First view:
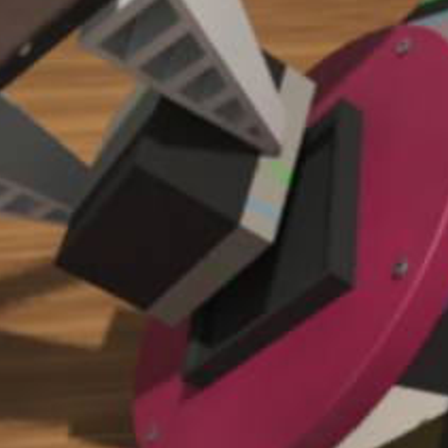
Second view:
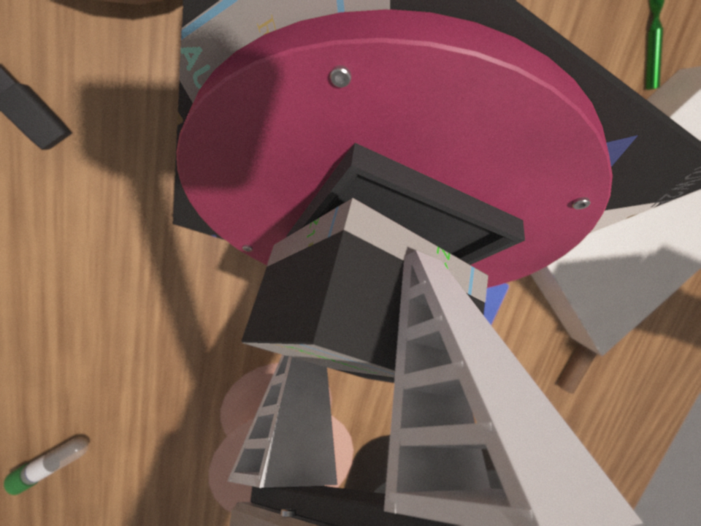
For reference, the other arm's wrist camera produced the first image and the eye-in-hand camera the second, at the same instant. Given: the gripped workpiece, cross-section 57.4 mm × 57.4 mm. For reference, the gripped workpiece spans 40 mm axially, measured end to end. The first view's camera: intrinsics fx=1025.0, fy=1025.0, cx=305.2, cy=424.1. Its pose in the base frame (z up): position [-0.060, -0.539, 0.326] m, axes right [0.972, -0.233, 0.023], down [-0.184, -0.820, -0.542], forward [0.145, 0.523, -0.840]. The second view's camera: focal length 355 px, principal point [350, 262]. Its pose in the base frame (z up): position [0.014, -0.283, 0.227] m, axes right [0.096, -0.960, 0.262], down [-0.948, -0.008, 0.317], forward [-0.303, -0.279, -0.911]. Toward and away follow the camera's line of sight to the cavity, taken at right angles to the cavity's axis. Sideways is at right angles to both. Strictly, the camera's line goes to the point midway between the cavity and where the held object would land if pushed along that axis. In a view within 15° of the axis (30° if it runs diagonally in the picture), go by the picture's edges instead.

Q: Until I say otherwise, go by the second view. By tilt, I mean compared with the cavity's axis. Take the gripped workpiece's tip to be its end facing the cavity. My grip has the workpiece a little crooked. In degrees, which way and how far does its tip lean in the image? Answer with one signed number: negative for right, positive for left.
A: -6°
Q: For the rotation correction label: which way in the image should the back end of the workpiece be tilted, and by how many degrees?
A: Right, 6°
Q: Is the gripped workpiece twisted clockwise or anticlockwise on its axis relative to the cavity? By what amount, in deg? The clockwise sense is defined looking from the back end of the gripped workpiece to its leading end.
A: Clockwise, 8 deg
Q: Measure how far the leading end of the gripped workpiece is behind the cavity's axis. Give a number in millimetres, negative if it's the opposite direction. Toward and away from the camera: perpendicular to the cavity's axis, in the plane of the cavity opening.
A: -3.4
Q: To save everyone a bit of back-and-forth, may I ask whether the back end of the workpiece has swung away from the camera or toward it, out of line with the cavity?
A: Away
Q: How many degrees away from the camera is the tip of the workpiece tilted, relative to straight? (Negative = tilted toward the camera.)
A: -4°
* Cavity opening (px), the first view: [260, 239]
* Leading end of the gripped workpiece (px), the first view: [243, 209]
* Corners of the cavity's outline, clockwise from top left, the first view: [212, 217], [332, 114], [320, 267], [190, 362]
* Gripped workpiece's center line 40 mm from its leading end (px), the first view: [121, 138]
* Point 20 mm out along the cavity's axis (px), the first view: [204, 204]
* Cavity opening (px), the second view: [389, 246]
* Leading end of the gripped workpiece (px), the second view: [372, 257]
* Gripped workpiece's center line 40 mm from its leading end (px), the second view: [347, 366]
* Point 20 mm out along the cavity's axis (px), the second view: [385, 295]
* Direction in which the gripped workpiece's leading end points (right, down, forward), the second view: [0.23, -0.91, 0.35]
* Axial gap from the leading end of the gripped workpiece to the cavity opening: 7.1 mm
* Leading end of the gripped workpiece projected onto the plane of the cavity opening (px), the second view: [374, 241]
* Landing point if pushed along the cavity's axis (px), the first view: [262, 222]
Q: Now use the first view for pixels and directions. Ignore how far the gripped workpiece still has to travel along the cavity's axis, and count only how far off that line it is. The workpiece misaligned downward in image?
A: No
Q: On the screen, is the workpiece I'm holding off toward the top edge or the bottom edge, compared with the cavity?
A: top
